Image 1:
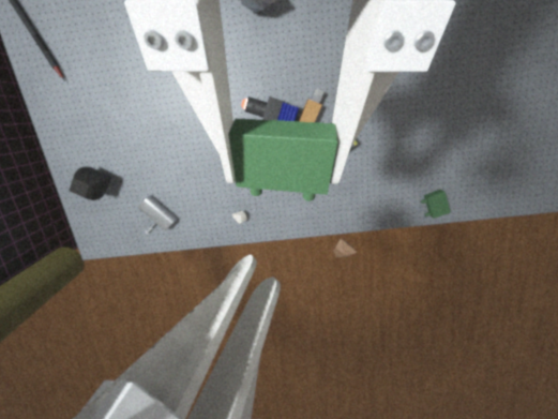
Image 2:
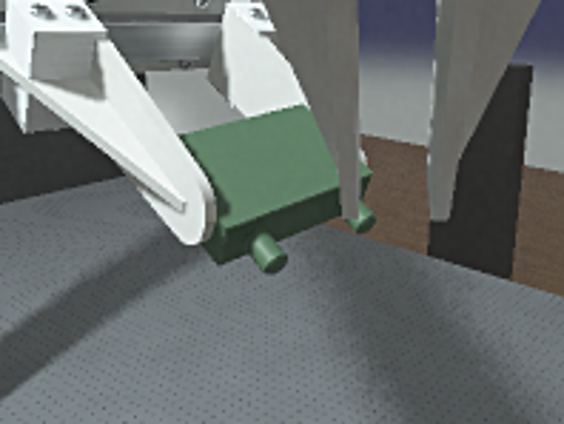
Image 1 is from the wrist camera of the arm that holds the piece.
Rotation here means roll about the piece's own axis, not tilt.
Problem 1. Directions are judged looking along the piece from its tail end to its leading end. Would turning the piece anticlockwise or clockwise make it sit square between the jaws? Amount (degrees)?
anticlockwise, 7°

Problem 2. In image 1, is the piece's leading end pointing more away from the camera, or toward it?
away

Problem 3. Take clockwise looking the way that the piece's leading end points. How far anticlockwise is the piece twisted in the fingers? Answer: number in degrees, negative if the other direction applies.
-7

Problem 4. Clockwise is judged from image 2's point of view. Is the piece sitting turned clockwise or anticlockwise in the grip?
anticlockwise

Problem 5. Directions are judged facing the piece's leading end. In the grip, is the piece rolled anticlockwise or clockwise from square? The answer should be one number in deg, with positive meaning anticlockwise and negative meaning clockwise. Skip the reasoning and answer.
7
